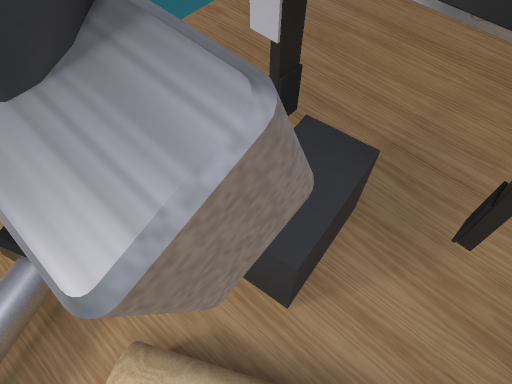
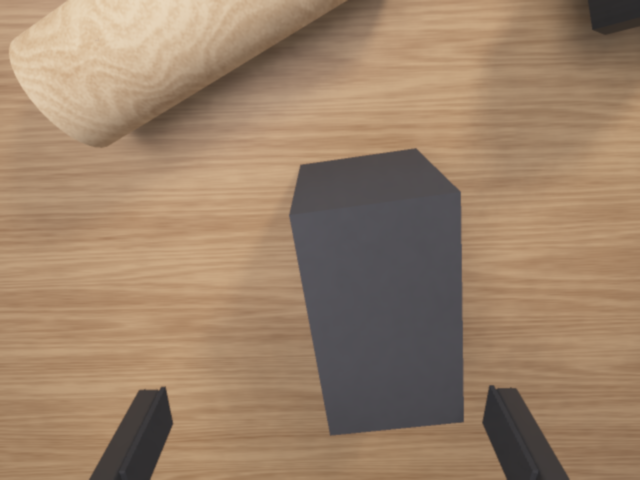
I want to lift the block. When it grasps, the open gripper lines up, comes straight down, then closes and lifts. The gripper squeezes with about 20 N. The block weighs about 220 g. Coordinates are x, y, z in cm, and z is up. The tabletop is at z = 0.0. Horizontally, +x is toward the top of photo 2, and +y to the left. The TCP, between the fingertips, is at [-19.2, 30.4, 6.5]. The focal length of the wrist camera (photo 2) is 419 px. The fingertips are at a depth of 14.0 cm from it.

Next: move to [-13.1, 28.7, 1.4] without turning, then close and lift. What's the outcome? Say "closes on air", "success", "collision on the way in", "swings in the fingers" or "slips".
success
